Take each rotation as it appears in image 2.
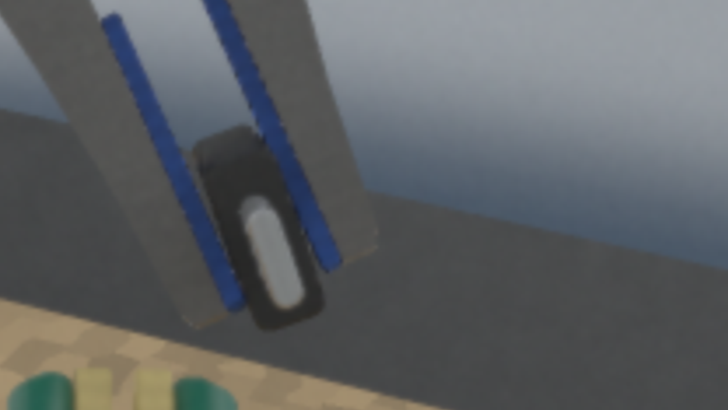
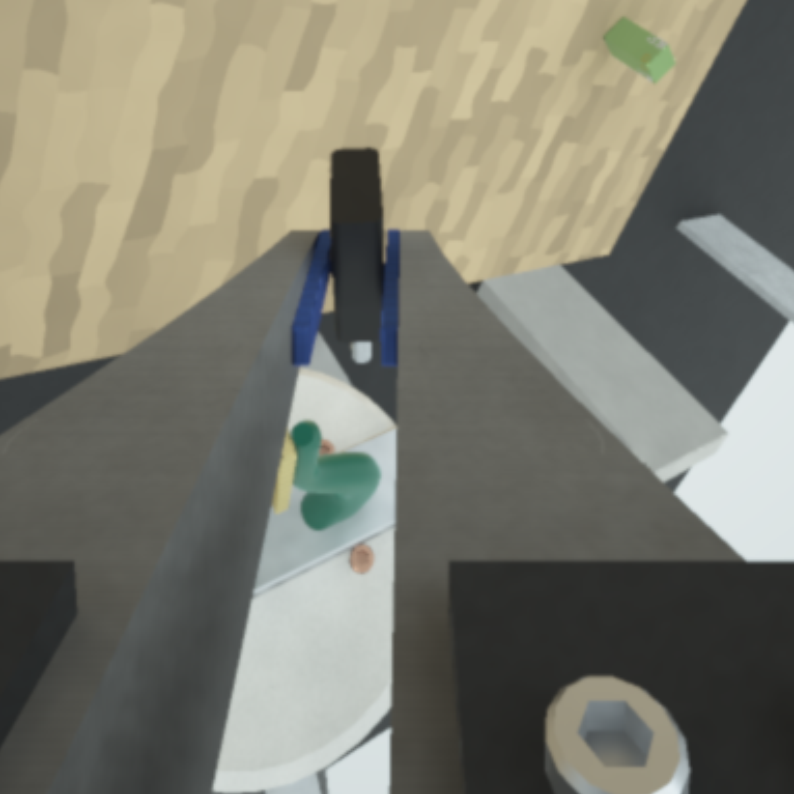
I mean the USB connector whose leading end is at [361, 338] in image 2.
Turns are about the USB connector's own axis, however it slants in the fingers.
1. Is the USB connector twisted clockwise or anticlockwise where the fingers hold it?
anticlockwise
